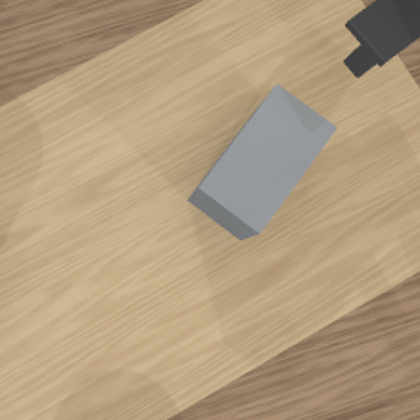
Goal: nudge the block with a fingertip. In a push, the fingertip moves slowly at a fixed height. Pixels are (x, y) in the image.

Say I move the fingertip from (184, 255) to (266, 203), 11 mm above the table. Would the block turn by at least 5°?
Yes.
